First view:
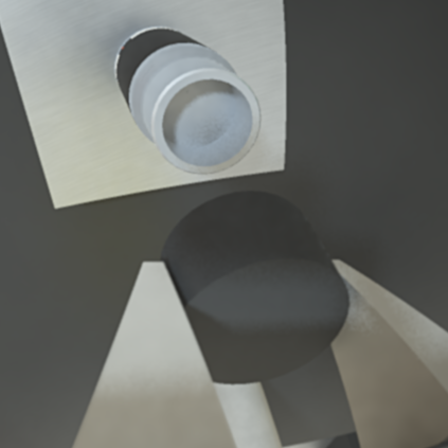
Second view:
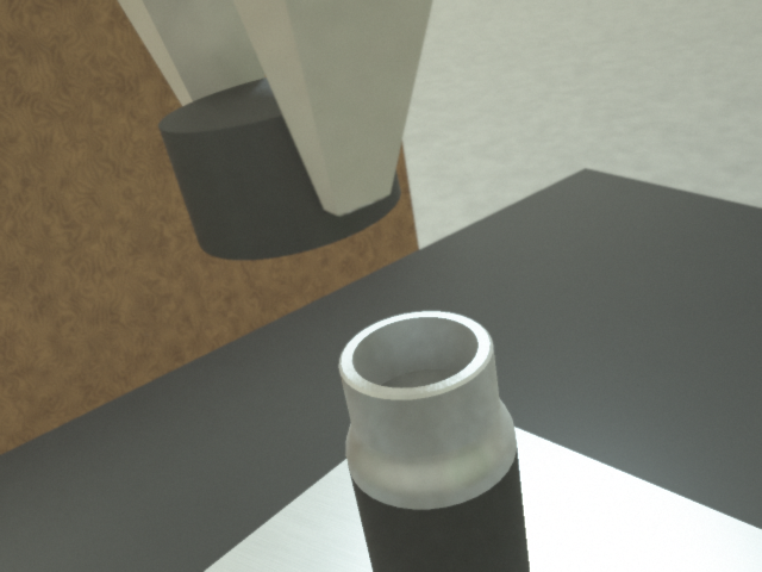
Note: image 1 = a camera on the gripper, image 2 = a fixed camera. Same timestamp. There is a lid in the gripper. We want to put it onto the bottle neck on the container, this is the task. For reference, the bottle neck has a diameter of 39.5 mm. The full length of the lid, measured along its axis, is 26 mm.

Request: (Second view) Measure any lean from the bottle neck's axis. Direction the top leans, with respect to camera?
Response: Away from the camera.
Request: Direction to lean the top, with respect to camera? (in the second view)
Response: Toward the camera.
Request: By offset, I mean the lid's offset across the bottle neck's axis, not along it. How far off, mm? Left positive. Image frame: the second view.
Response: 20 mm
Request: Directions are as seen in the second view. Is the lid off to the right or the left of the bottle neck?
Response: It's off to the left.
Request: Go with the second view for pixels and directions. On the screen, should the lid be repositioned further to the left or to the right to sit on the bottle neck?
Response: It should be repositioned further to the right.
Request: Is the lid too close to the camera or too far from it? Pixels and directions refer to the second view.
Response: Too close
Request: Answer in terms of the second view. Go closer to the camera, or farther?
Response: Farther.
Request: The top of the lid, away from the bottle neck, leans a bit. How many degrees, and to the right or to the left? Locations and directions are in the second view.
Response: 3° to the left
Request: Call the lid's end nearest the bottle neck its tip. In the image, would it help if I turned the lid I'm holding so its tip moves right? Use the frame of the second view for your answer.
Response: No
